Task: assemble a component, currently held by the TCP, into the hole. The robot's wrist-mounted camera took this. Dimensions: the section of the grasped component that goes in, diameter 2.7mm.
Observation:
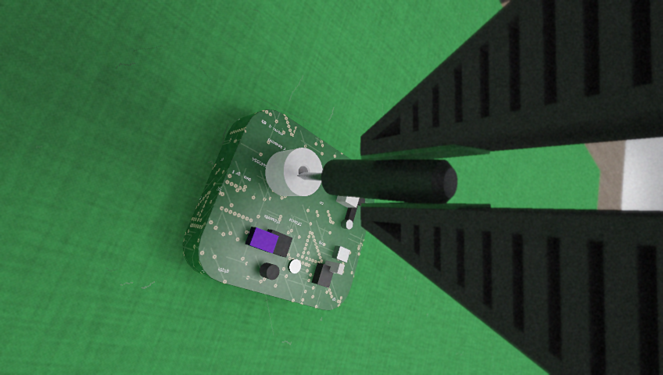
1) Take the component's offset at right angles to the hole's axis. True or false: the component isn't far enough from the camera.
True
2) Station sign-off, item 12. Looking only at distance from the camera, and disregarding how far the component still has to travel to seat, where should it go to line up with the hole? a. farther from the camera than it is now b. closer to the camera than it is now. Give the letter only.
a
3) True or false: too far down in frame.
True
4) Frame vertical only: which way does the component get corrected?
Toward the top
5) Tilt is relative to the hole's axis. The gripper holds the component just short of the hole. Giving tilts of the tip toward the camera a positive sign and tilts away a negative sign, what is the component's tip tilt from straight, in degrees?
+4.1°
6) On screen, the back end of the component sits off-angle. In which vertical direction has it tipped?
Down
